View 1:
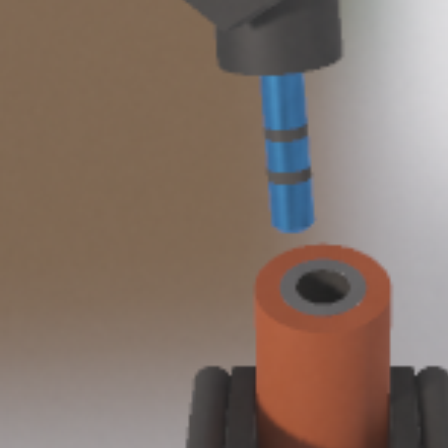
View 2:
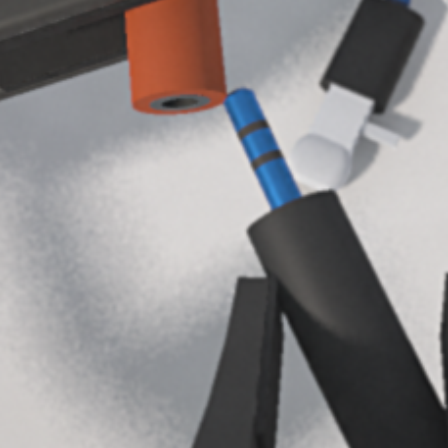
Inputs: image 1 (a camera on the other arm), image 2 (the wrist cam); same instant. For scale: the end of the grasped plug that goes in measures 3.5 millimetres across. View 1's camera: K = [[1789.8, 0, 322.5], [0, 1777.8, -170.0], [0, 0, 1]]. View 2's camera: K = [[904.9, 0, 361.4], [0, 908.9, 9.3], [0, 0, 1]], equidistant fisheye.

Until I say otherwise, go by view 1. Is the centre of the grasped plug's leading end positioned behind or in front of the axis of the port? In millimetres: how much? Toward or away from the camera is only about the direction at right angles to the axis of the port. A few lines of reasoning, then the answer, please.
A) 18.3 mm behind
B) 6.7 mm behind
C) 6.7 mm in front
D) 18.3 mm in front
View 1: leading end at (293, 228), port at (323, 287)
View 2: leading end at (236, 93), port at (179, 102)
Let g be the gap along the axis, d the offset away from view 1's camera, and s the offset to the right in view 1
s ≈ -2.3 mm
In view 1 it looks 4.6 mm out along the axis: 0.77 g + 0.63 d + 0.01 s = 4.6
In view 2 it looks 6.0 mm across the axis (right is positive): 0.97 d + 0.22 s = 6.0
Solving: g = 0.5 mm, d = 6.7 mm
Answer: B
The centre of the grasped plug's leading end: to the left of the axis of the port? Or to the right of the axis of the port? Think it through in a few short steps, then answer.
Leading end at (293, 228), port at (323, 287)
Gap along the axis ≈ 0.5 mm
Pushed straight in, it lands at (293, 233)
Its miss has a component of 29.0 px to the left
Scale that way ≈ 12.72 px/mm
Offset = 29.0 / 12.72 = 2.3 mm
Answer: left
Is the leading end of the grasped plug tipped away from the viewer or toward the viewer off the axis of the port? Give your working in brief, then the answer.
If it were straight, the grasped plug would be seen about 53° from end-on
It's seen about 70° from end-on
Its back end leans 70 - 53 = 17° away from the viewer, so its leading end points toward the viewer
Answer: toward
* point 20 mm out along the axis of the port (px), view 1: (323, 67)
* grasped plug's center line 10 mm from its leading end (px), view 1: (284, 107)
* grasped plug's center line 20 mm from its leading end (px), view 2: (316, 266)
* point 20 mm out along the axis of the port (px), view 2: (199, 287)
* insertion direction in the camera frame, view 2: [-0.14, -0.94, 0.32]
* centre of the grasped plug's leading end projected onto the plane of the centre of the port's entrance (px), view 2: (236, 88)
